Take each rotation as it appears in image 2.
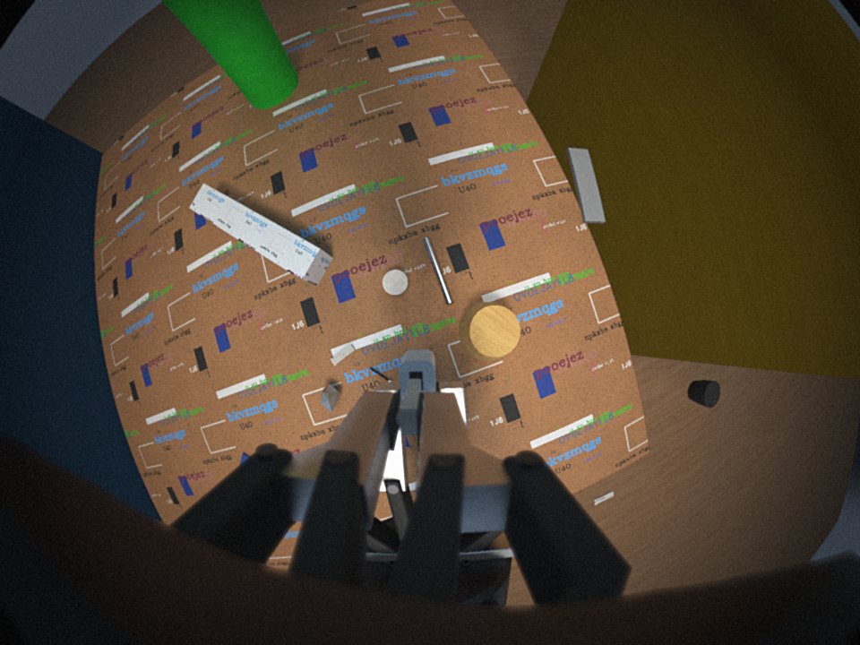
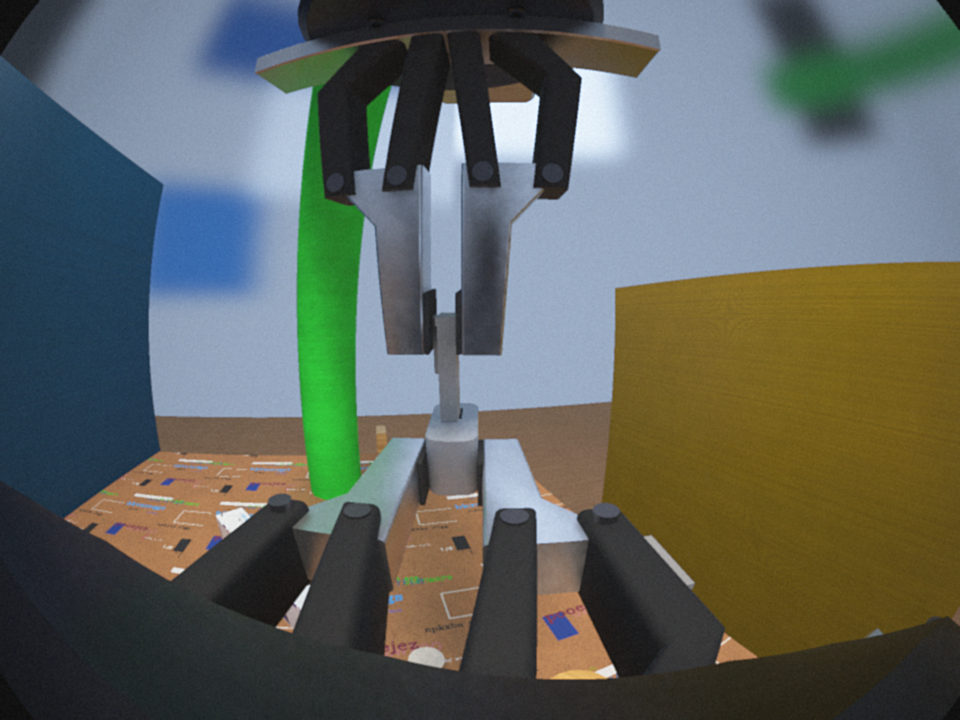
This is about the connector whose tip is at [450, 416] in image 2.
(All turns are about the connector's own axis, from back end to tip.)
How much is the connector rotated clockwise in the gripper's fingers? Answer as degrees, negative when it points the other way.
0.0
